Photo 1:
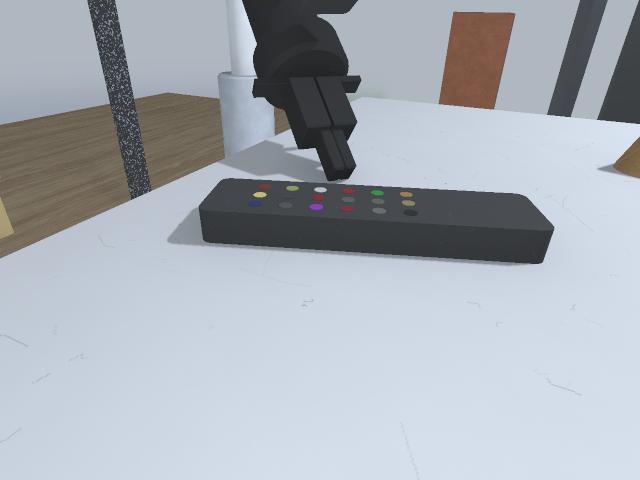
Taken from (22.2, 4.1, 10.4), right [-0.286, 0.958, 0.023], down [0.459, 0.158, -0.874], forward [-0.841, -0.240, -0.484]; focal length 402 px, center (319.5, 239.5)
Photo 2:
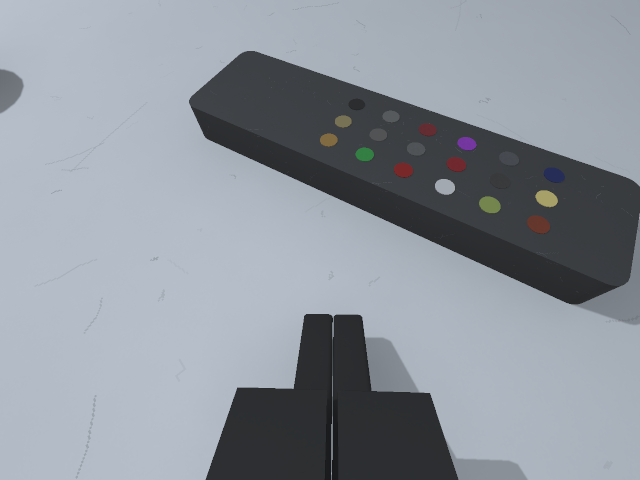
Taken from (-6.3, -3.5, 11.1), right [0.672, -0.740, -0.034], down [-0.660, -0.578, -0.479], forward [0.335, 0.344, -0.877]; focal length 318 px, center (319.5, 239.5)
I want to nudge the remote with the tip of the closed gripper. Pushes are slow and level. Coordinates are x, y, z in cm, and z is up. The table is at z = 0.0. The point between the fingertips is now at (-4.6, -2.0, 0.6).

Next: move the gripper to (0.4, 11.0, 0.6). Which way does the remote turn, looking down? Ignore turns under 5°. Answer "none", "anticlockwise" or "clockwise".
clockwise
